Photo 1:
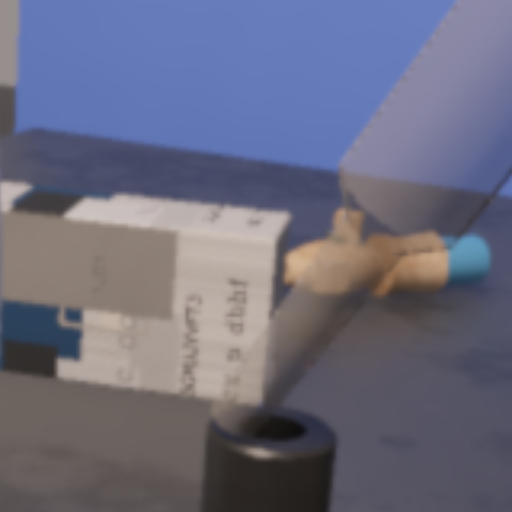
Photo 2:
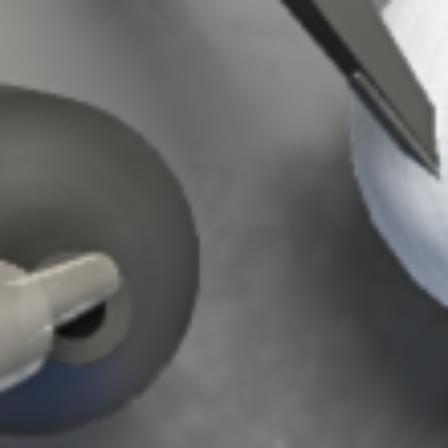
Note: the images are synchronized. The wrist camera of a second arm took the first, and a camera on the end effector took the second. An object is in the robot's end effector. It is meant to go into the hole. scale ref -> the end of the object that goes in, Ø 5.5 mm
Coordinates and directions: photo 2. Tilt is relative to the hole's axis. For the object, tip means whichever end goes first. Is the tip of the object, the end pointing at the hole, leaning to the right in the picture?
Yes
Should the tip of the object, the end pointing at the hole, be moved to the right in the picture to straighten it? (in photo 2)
No
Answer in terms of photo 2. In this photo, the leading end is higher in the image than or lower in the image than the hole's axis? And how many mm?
Higher, 3 mm
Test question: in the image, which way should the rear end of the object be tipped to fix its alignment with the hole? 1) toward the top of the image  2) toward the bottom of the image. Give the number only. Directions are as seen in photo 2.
1
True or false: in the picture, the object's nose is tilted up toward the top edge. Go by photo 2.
True
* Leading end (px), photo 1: (233, 419)
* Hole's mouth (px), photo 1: (272, 427)
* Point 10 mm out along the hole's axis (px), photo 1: (282, 317)
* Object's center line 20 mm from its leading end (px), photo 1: (366, 244)
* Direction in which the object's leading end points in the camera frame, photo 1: [-0.49, 0.73, 0.48]
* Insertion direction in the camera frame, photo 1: [-0.06, 0.96, 0.28]
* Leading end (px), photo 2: (97, 276)
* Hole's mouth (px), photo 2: (76, 309)
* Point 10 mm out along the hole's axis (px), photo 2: (92, 324)
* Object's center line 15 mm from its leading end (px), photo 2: (37, 303)
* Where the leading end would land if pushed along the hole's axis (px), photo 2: (95, 275)
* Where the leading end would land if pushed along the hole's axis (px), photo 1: (232, 432)
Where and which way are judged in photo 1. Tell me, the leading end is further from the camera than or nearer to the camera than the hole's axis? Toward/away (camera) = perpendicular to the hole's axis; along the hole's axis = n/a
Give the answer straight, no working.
Nearer
